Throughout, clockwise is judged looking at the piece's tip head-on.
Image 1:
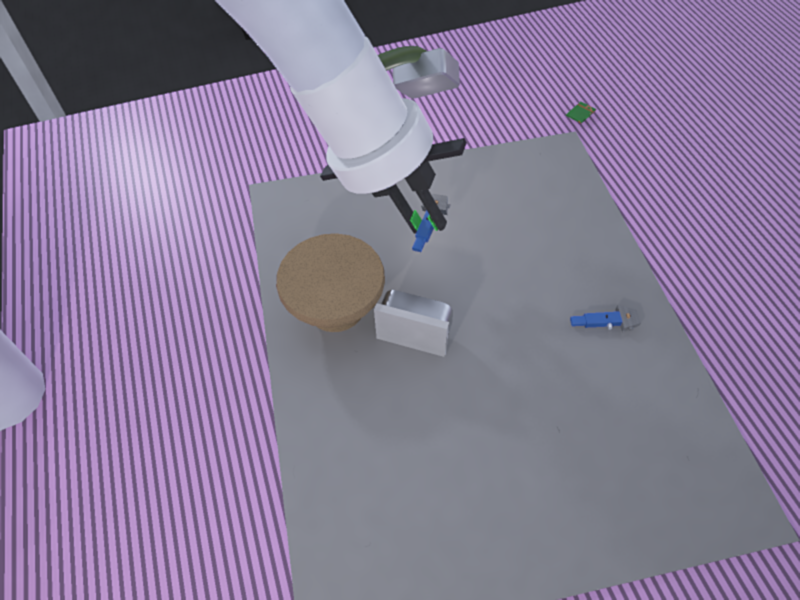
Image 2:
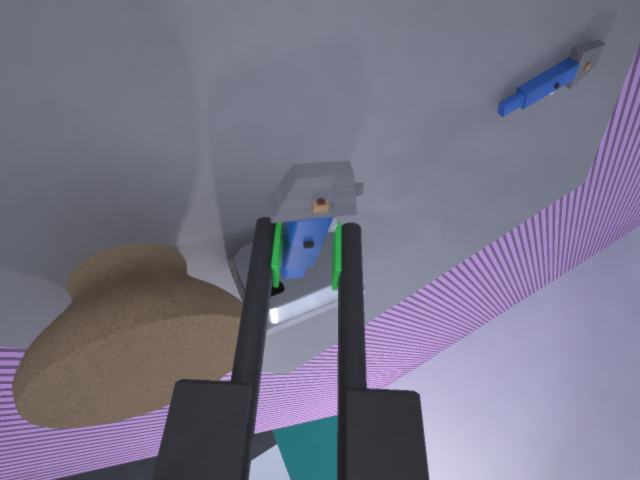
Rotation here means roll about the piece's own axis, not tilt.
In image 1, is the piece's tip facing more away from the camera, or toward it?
toward
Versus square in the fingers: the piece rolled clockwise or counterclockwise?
clockwise
